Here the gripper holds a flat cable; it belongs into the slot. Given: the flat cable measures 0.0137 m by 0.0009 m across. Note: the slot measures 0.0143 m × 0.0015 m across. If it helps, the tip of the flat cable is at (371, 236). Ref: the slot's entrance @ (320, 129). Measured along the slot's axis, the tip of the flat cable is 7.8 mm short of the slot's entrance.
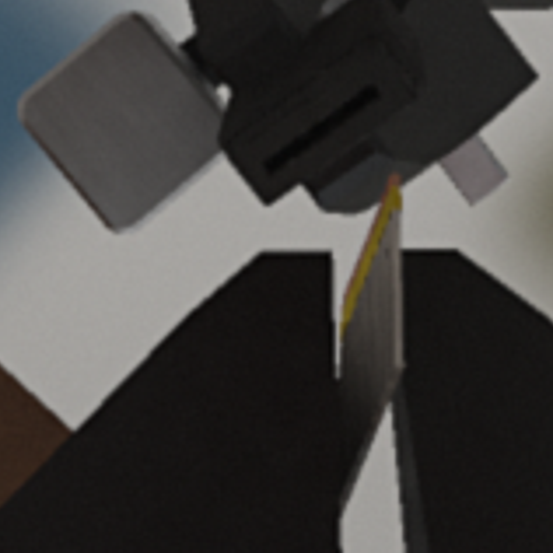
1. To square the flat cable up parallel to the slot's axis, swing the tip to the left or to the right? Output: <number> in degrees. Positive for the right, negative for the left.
-2

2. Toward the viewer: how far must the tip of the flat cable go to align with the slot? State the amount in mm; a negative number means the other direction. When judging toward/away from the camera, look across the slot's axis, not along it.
+8.3

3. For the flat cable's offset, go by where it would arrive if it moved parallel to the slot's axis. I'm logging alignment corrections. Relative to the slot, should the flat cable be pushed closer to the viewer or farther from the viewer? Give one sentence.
It should be pushed closer to the viewer.

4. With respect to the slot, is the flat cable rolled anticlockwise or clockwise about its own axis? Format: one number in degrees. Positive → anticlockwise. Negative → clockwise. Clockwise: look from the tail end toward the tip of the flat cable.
+32

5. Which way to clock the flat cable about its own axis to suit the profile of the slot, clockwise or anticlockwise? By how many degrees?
clockwise, 32 degrees

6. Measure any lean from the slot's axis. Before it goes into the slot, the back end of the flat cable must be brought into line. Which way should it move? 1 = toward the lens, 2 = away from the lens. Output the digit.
2

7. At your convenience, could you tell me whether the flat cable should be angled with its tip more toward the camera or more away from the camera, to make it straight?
Toward

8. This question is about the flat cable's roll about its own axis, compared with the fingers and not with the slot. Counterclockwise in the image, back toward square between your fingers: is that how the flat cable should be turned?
Yes

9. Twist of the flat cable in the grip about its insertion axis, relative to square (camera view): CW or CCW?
CW

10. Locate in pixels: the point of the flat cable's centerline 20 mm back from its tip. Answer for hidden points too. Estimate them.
(368, 324)

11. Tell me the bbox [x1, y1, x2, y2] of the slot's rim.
[261, 84, 381, 174]

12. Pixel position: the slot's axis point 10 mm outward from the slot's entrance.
(319, 163)

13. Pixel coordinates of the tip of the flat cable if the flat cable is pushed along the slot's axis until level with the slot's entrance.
(369, 206)

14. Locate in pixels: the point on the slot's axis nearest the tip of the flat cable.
(319, 155)

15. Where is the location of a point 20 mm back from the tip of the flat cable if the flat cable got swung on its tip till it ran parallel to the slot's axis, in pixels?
(377, 335)

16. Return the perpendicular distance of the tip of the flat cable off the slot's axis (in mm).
9.7 mm
